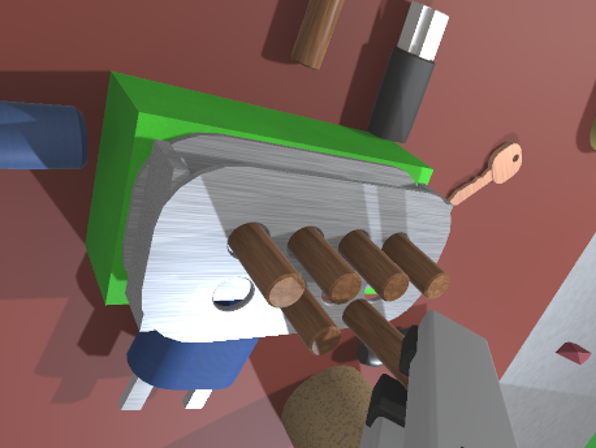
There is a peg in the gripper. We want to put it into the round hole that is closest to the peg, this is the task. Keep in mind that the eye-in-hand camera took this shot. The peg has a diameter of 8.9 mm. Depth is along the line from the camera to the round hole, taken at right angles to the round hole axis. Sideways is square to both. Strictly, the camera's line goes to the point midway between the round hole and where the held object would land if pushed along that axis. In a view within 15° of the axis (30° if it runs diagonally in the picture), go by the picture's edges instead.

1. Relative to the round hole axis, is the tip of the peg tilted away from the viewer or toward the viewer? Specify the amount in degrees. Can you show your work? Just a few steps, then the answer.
If it were straight, the peg would be seen about 51° from end-on
It's seen about 49° from end-on
Its tail end leans 51 - 49 = 2° toward the viewer, so its tip points away from the viewer
=> away, 2 degrees
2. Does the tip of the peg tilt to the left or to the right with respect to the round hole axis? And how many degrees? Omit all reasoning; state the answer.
left, 3 degrees
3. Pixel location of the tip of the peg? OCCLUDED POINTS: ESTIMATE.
[355, 311]
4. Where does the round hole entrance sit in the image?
[337, 290]
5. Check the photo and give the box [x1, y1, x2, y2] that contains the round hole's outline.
[321, 277, 351, 304]
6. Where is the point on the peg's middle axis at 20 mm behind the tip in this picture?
[396, 352]
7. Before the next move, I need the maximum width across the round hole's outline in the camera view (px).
34 px
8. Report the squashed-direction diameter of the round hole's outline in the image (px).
22 px
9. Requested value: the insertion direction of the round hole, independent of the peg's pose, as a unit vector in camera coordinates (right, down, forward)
[-0.59, -0.53, 0.61]
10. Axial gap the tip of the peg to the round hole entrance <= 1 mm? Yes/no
no
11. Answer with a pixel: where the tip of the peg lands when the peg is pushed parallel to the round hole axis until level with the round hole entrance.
[337, 290]
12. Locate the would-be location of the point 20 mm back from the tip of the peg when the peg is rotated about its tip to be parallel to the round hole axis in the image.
[394, 357]
